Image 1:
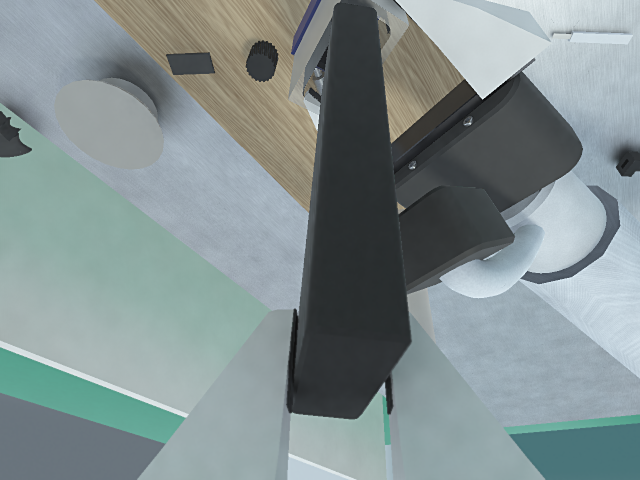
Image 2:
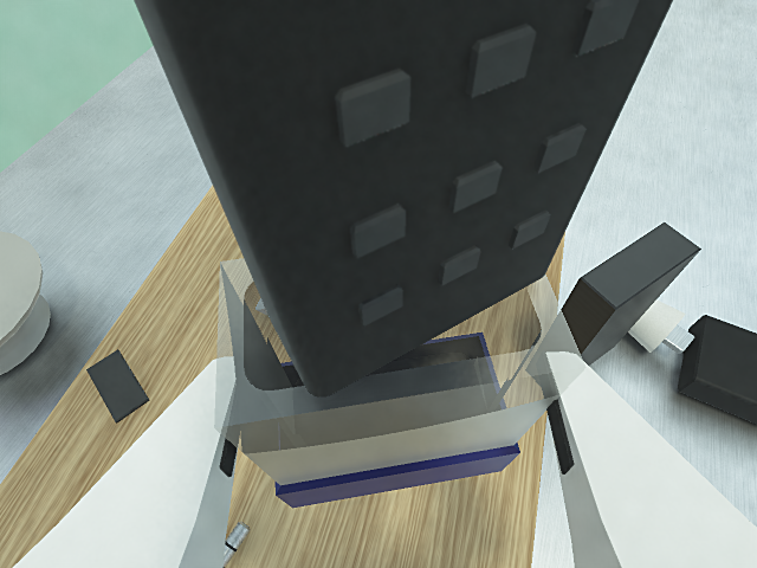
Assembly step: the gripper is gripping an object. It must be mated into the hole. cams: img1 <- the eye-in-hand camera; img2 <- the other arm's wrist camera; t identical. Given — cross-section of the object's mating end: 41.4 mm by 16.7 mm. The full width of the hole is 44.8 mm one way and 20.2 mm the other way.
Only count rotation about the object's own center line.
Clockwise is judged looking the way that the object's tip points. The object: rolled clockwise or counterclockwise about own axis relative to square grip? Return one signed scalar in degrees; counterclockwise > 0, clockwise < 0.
-10
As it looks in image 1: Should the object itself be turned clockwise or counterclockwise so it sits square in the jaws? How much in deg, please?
counterclockwise, 10°
